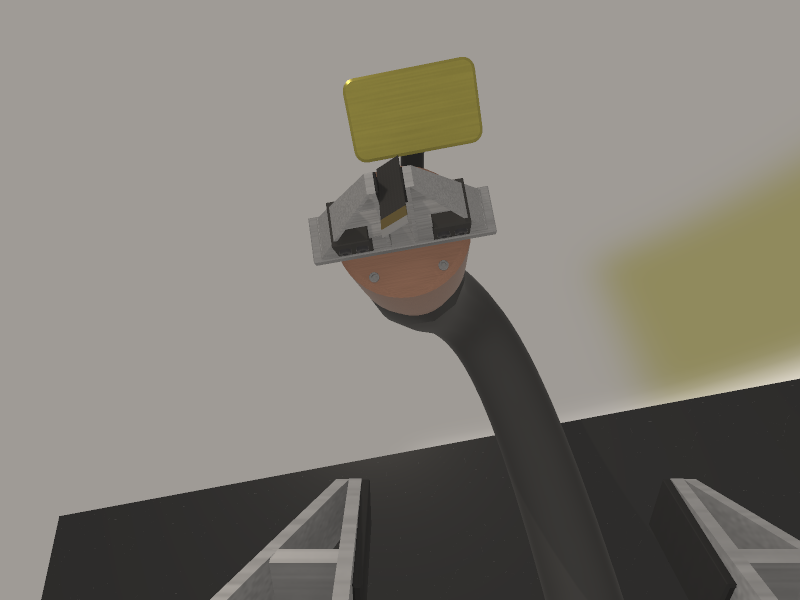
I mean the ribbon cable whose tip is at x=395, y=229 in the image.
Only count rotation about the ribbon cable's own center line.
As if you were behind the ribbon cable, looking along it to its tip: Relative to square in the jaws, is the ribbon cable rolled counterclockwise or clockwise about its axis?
Clockwise
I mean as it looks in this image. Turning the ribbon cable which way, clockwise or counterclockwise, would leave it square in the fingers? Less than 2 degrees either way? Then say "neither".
Clockwise
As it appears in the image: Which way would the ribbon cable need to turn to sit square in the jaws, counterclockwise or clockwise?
Clockwise
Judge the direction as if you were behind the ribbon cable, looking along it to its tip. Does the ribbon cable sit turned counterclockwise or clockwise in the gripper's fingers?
Clockwise
